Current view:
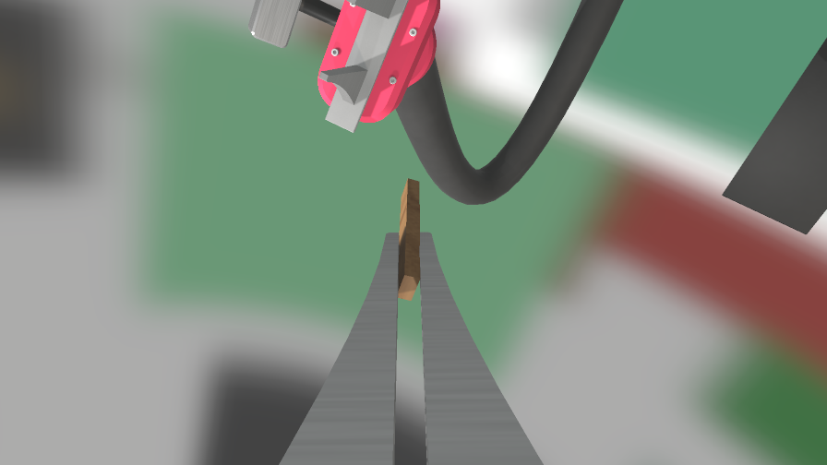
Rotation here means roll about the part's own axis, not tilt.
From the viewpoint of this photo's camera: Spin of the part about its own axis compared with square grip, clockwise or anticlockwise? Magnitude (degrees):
17.4° clockwise
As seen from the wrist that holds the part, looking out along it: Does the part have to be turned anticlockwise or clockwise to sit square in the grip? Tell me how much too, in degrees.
17.4° anticlockwise
